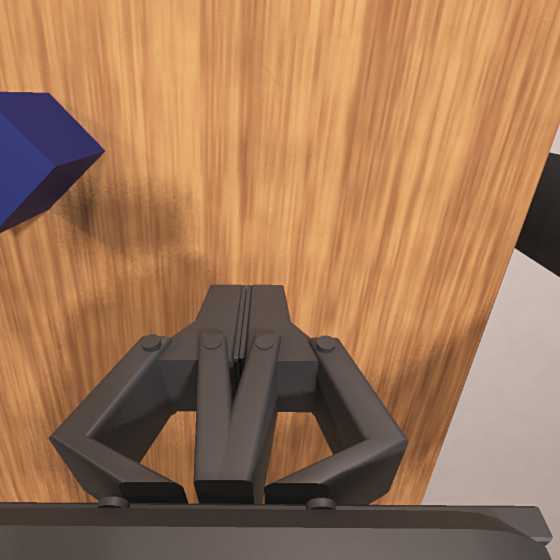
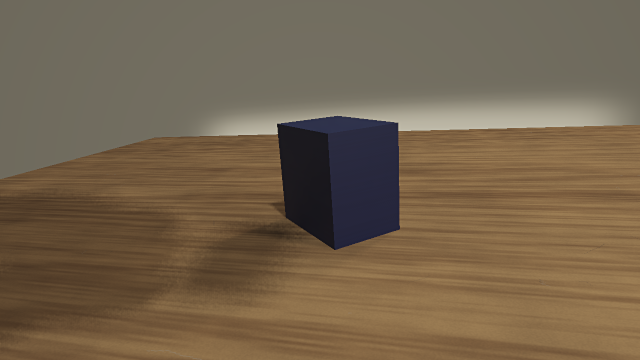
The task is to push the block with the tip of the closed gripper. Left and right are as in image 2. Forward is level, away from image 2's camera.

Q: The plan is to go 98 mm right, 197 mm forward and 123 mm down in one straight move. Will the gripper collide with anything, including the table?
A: Yes
